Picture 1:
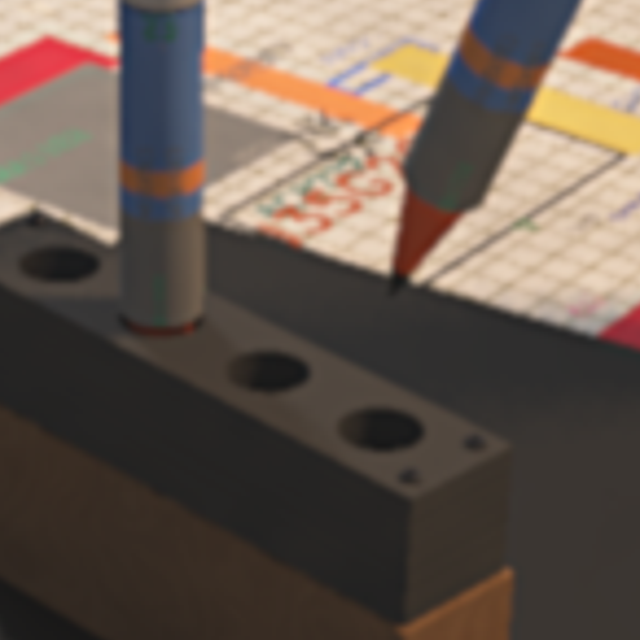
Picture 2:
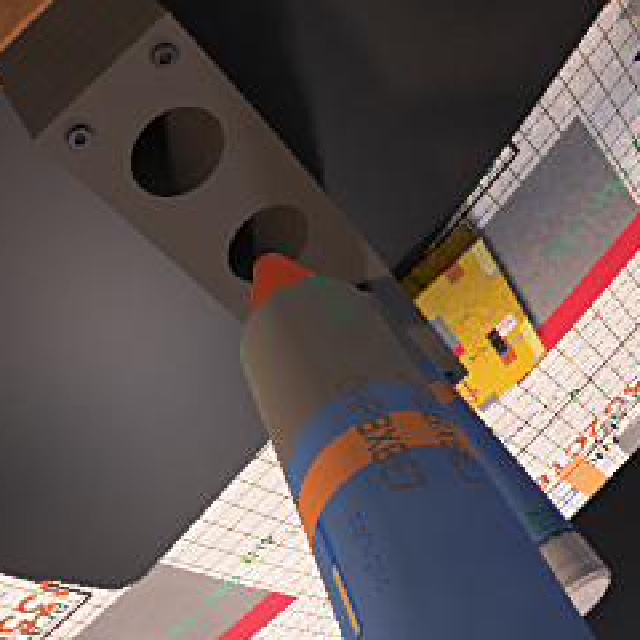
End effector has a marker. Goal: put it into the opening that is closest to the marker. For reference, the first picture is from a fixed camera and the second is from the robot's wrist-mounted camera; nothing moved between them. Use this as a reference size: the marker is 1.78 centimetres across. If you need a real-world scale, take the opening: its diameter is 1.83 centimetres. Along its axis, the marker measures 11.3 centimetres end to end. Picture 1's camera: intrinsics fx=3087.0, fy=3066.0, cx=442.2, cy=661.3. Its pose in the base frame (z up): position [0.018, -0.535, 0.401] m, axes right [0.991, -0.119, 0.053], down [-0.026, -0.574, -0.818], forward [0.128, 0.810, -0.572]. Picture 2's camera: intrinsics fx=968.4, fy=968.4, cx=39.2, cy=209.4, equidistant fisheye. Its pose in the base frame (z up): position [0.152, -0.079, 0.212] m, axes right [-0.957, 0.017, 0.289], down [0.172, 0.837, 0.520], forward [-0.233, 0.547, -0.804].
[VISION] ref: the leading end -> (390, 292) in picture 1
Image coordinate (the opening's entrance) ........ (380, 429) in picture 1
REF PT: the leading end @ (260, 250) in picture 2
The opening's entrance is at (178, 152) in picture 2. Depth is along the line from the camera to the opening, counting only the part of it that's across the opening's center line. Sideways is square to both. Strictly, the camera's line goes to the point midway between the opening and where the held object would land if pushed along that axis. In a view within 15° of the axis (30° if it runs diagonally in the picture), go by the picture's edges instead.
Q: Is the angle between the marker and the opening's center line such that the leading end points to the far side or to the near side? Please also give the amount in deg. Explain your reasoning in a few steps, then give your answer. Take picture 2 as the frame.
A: If it were straight, the marker would be seen about 46° from end-on
It's seen about 26° from end-on
Its back end leans 46 - 26 = 20° to the near side, so its leading end points to the far side
=> 20° to the far side

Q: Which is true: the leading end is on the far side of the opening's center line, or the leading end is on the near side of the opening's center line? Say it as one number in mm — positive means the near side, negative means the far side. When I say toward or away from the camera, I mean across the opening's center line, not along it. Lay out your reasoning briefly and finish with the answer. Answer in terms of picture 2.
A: Picture 2: leading end at (260, 250), opening at (178, 152)
Picture 1: leading end at (390, 292), opening at (380, 429)
Let g be the gap along the axis, d the offset away from picture 2's camera, and s the offset to the right in picture 2
s ≈ 0.0 mm
In picture 2 it looks 19.3 mm out along the axis: 0.62 g + 0.78 d = 19.3
In picture 1 it looks 27.3 mm out along the axis: 0.86 g + 0.36 d - 0.36 s = 27.3
Solving: g = 32.1 mm, d = -0.7 mm
=> 0.7

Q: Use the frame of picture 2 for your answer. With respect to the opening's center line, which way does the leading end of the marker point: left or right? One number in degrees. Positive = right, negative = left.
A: 5
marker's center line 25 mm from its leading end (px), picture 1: (434, 200)
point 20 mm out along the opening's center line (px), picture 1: (384, 344)
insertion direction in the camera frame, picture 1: [-0.05, 0.82, 0.57]
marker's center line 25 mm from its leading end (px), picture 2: (301, 324)
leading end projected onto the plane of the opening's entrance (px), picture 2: (175, 149)
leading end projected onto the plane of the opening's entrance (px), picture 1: (383, 431)
